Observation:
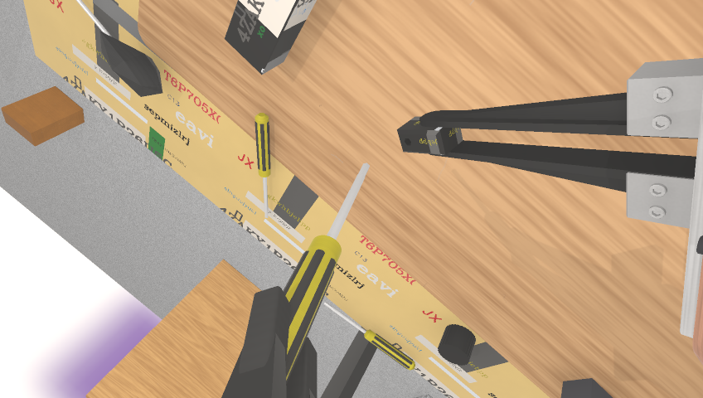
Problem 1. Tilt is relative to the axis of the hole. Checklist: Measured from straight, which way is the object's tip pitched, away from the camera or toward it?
The tip is pitched 26° away from the camera.
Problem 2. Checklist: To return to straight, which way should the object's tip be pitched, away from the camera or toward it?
The tip should be pitched 26° toward the camera.
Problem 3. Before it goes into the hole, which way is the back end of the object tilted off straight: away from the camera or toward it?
The back end is tilted 26° toward the camera.
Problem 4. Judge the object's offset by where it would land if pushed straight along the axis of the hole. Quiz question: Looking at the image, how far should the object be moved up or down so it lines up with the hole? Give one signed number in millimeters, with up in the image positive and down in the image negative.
-3 mm
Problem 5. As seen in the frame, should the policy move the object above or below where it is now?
Below
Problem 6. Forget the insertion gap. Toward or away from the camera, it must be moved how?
Toward the camera
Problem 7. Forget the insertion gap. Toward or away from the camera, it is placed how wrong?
Too far away from the camera
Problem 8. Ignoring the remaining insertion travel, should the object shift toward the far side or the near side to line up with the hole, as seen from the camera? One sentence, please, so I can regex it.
It should shift toward the near side.
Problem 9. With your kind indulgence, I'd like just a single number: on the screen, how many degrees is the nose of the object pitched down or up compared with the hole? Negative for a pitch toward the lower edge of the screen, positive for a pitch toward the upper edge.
+14°
